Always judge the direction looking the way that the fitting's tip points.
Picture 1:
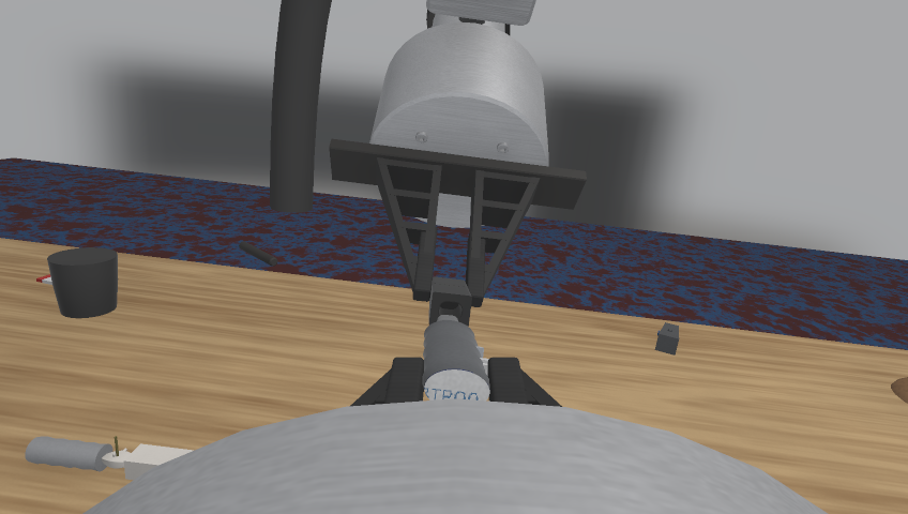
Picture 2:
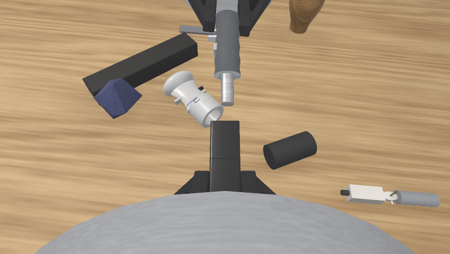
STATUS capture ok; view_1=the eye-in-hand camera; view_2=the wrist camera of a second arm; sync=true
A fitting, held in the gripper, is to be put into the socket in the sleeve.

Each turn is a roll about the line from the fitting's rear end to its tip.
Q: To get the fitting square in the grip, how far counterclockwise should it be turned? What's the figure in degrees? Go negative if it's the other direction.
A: 7
